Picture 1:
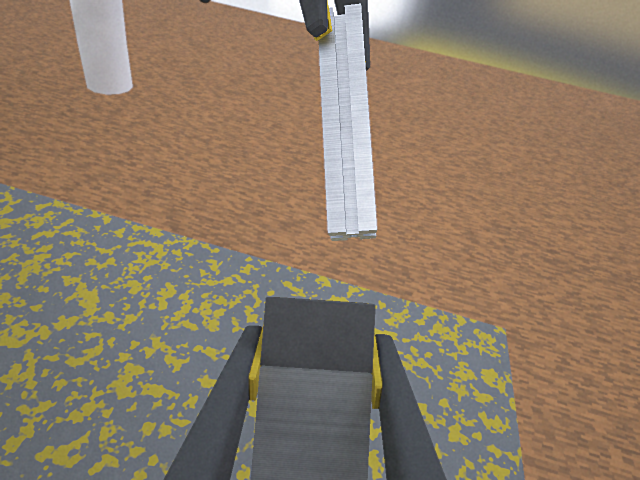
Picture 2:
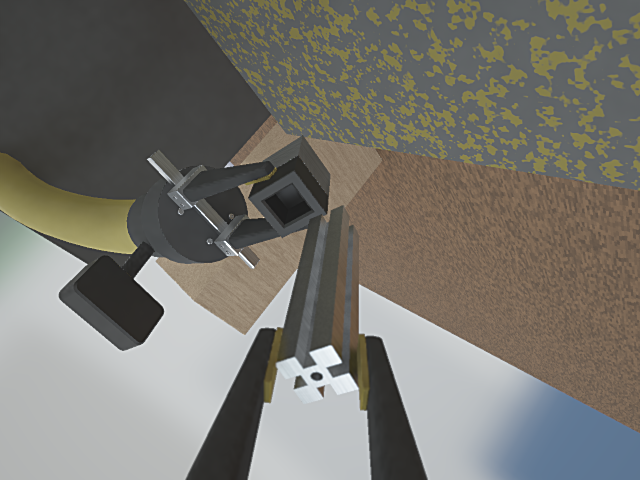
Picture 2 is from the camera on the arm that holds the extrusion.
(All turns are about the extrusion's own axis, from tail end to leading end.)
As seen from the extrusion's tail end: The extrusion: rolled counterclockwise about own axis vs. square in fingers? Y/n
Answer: yes

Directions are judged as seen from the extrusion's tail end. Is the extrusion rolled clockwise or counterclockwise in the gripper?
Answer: counterclockwise

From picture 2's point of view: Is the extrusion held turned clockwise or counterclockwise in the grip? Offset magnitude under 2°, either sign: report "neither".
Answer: counterclockwise
